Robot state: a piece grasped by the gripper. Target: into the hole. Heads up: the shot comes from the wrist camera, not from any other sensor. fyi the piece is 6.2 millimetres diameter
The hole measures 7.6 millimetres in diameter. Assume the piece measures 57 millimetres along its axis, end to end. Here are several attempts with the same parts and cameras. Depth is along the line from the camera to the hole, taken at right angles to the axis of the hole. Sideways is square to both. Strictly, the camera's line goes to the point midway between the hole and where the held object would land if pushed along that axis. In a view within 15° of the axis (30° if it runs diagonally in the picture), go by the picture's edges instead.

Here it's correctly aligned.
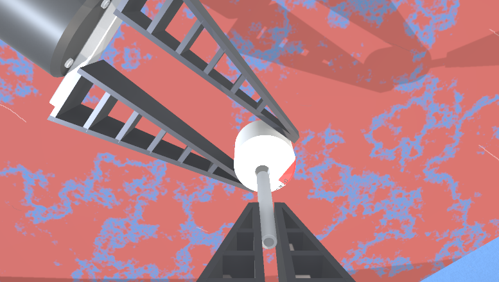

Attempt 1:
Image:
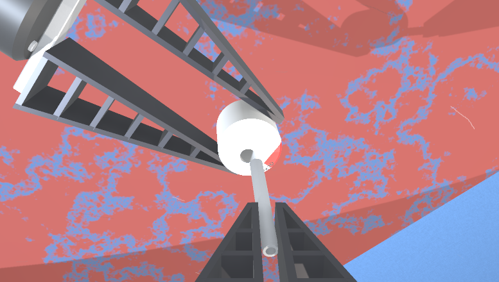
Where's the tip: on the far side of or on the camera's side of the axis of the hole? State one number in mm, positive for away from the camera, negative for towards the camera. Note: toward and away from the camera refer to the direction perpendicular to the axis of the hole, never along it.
3.0
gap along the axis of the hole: 3.8 mm

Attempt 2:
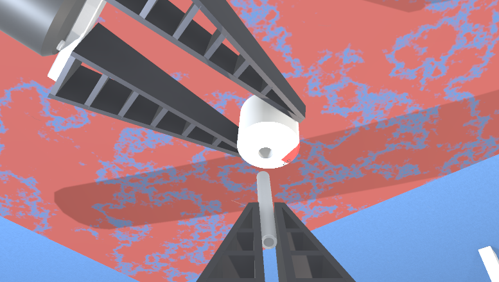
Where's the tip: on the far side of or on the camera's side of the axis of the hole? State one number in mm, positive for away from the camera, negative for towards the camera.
5.1
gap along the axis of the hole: 11.8 mm

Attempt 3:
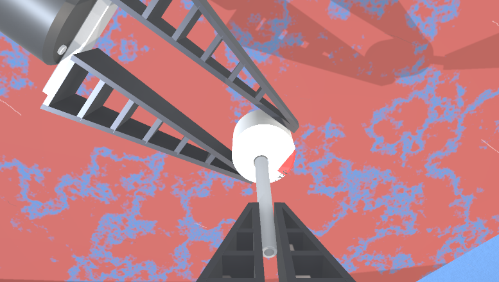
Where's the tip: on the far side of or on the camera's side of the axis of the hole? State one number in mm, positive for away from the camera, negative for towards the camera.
-1.6
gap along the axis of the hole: 3.1 mm

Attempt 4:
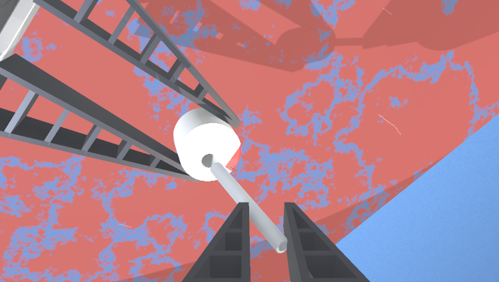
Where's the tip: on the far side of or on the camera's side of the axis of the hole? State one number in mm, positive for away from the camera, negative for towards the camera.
-0.9
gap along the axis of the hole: 11.7 mm

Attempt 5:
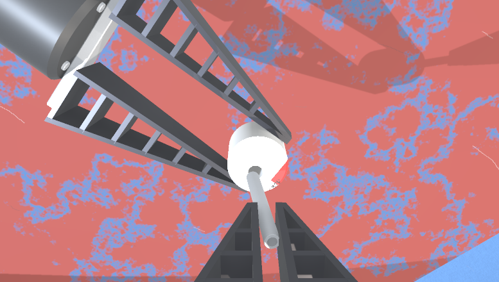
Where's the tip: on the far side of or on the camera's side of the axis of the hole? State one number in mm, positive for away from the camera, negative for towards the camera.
-2.0
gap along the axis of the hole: 10.1 mm

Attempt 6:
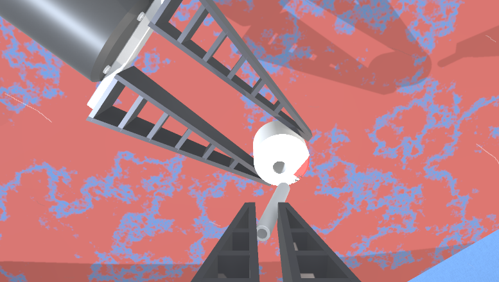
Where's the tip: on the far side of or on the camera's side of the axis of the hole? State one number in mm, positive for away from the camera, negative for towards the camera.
-2.0
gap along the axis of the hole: 30.4 mm
